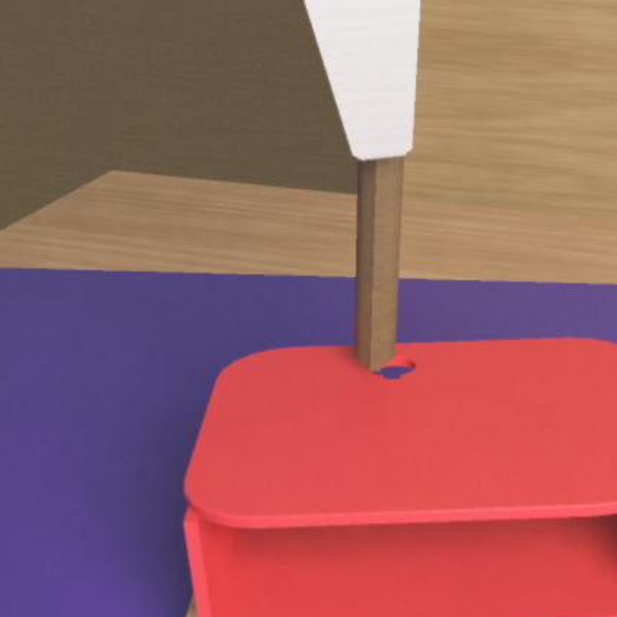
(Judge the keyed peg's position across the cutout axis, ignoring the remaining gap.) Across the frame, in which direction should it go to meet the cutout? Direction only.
right

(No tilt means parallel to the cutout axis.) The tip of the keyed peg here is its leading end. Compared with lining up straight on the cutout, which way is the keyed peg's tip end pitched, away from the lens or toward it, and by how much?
Away from the lens, 18.7°

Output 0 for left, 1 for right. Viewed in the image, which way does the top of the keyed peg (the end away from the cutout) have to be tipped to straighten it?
0

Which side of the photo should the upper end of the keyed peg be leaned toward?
The left.

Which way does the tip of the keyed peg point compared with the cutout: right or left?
Left
